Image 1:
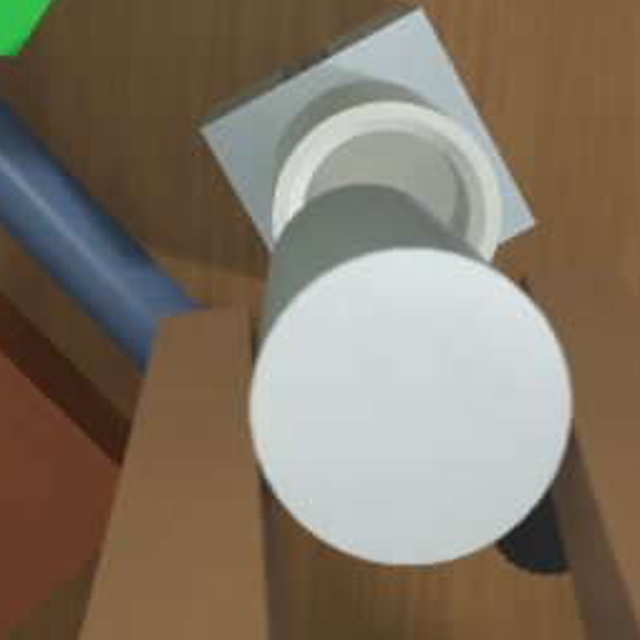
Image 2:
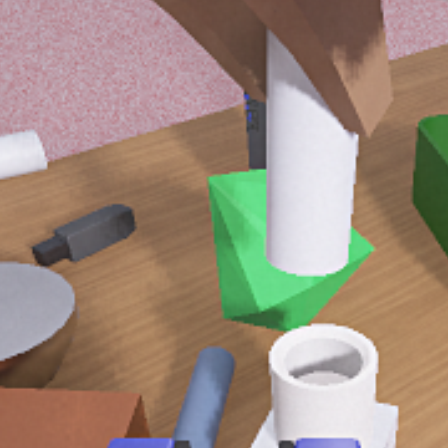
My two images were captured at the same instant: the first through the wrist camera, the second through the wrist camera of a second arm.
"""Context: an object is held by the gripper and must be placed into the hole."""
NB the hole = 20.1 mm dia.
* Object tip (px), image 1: (364, 280)
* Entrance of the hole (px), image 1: (387, 216)
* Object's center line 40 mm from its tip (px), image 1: (399, 375)
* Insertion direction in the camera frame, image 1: [-0.05, -0.15, 0.99]
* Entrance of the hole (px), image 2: (323, 355)
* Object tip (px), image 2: (306, 256)
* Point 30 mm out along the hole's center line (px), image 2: (323, 248)
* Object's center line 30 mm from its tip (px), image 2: (313, 120)
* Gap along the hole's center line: 27 mm
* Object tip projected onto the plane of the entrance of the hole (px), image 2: (308, 349)
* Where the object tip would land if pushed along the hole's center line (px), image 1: (349, 224)
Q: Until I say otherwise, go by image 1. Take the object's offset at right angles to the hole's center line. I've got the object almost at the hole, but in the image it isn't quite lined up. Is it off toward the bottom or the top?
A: bottom
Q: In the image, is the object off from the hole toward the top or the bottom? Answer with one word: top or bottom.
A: bottom
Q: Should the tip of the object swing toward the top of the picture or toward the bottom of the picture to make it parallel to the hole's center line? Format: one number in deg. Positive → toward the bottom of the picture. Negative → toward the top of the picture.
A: -5
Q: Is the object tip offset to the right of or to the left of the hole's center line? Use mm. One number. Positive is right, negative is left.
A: -5
